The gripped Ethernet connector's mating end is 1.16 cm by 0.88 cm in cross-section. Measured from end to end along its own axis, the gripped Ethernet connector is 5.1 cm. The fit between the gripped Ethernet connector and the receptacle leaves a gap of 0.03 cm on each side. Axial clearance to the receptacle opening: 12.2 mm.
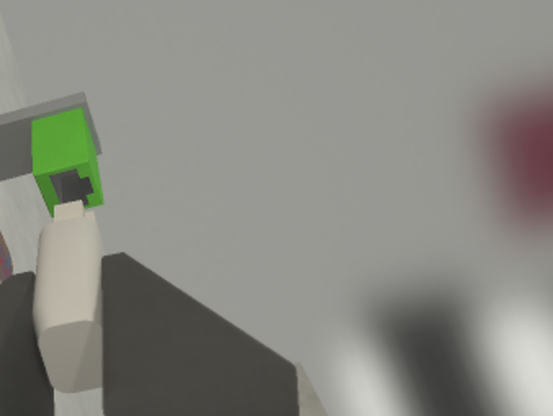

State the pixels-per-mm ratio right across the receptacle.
4.0
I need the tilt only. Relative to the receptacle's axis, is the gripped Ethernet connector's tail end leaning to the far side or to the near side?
Near side
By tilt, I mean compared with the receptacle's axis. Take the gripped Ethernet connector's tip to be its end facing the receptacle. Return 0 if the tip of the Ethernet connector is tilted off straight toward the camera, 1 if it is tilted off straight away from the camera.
1
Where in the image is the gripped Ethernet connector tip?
(73, 224)
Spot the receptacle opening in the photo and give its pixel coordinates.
(69, 190)
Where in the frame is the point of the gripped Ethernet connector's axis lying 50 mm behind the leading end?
(76, 352)
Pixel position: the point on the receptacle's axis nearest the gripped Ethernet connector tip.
(72, 221)
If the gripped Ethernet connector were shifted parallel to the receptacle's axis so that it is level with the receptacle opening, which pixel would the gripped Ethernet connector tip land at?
(70, 192)
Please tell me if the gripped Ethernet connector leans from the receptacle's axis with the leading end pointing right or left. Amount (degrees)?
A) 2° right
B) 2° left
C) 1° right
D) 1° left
A
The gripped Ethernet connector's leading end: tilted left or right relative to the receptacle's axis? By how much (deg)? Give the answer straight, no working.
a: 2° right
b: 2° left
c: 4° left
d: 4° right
a
